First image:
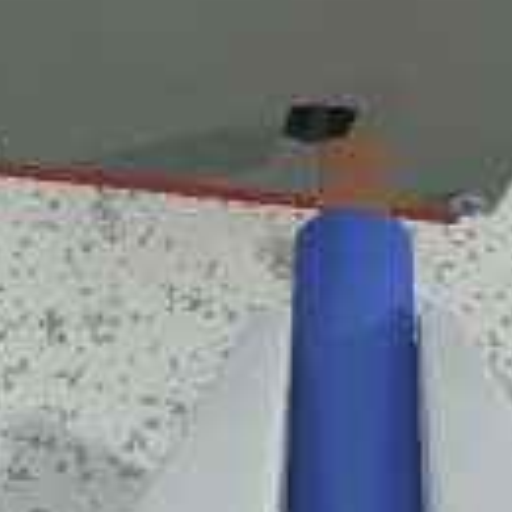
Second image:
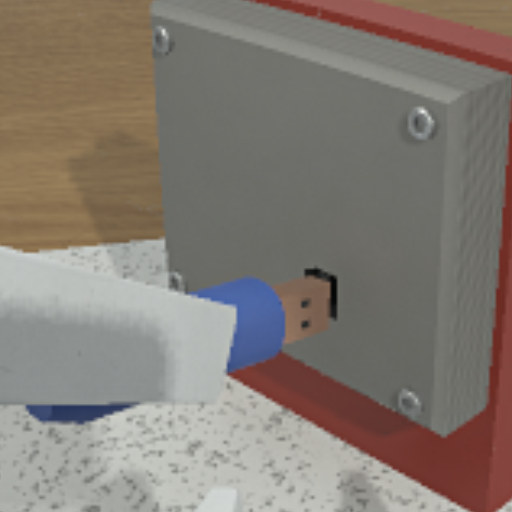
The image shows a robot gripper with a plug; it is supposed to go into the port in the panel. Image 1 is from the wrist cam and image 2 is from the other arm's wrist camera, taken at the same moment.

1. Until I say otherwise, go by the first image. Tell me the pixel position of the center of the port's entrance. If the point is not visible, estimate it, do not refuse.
(318, 124)
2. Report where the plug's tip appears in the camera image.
(351, 157)
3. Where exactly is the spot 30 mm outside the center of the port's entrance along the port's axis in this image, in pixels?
(314, 369)
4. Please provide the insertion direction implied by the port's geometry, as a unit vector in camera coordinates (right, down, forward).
[0.00, -0.85, 0.52]
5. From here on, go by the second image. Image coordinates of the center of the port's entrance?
(320, 291)
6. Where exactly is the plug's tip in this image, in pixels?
(314, 299)
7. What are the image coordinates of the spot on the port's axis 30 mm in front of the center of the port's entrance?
(184, 362)
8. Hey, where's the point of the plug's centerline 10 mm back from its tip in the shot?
(269, 314)
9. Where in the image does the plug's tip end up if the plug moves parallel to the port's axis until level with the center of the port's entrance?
(335, 288)
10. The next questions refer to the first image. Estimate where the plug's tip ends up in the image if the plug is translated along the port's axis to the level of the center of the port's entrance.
(352, 119)
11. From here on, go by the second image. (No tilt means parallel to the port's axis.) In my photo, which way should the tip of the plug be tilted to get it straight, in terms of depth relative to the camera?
Toward the camera
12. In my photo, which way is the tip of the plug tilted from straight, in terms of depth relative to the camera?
Away from the camera
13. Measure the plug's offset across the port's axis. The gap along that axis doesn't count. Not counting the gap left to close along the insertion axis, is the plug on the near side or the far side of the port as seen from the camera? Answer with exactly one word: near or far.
near
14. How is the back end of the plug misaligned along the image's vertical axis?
Tilted up
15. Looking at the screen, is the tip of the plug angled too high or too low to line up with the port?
Too low
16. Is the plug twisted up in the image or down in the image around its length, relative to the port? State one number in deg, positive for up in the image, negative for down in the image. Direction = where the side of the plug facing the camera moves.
5.5
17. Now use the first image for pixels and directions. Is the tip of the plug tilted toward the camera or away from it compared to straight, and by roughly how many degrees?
Away from the camera, 8.8°
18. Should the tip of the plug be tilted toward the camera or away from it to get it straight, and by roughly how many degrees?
Toward the camera, 8.8°
